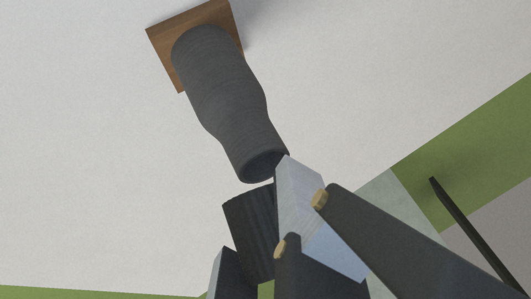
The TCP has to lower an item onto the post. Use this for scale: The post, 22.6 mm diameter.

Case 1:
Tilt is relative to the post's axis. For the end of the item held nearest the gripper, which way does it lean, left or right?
left

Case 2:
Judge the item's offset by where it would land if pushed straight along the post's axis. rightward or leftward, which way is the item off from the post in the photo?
leftward

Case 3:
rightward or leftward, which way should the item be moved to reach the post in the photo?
rightward

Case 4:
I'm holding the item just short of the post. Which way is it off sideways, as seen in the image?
Left.

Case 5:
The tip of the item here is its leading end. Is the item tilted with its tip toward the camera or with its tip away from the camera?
It's tilted 18° with its tip toward the camera.

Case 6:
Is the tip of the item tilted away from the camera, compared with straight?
No

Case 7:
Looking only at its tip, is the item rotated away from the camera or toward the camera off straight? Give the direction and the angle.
Toward the camera, 18°

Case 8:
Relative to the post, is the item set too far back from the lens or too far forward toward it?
Too far forward toward the lens, 5.3 mm.

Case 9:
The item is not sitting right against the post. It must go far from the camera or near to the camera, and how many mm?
Far from the camera, by 5.3 mm.
